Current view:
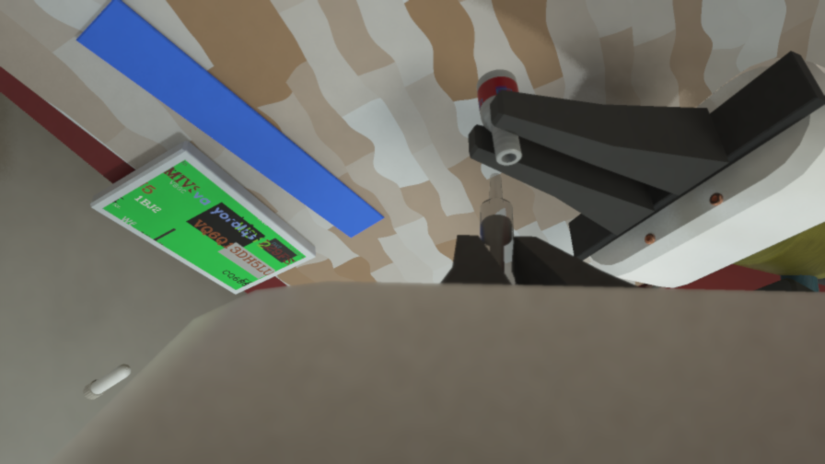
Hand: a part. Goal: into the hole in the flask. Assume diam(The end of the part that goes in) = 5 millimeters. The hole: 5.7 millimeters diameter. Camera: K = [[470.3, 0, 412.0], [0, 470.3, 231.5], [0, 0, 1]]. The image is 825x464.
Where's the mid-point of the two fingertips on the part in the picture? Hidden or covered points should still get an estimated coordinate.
[494, 252]
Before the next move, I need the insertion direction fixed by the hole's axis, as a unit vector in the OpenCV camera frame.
[-0.04, -0.87, 0.49]
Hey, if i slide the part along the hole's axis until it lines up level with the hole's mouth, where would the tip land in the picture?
[492, 157]
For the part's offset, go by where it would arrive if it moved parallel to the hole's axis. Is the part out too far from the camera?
No
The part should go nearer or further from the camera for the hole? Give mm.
Further, 2.2 mm.
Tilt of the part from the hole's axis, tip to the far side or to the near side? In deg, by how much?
Far side, 10°
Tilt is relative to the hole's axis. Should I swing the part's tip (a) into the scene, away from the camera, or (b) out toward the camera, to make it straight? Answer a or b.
b
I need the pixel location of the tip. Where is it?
[495, 176]
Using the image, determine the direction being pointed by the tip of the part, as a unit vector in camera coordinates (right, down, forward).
[0.09, -0.79, 0.61]
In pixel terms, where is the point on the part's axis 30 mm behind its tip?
[496, 242]
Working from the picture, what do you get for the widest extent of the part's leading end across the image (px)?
11 px
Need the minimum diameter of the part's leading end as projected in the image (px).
8 px
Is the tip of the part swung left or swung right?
It's swung right.
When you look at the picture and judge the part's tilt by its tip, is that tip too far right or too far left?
The tip is too far right.
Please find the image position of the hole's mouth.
[508, 158]
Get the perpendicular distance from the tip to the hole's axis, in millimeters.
6.3 mm
